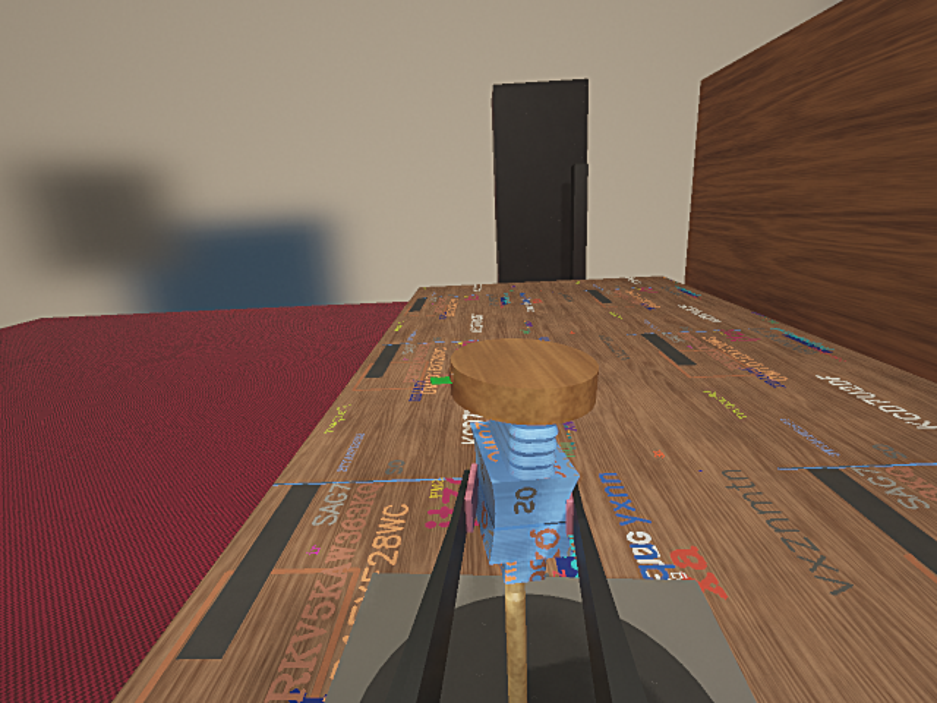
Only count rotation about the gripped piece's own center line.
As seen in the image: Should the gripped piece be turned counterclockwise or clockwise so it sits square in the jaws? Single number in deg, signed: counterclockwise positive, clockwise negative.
-15
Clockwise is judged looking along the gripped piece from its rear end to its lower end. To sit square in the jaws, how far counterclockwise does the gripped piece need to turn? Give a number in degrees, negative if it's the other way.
-15
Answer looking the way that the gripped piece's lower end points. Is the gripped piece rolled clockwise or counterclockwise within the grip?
counterclockwise
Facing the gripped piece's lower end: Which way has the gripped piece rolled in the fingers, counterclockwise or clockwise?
clockwise
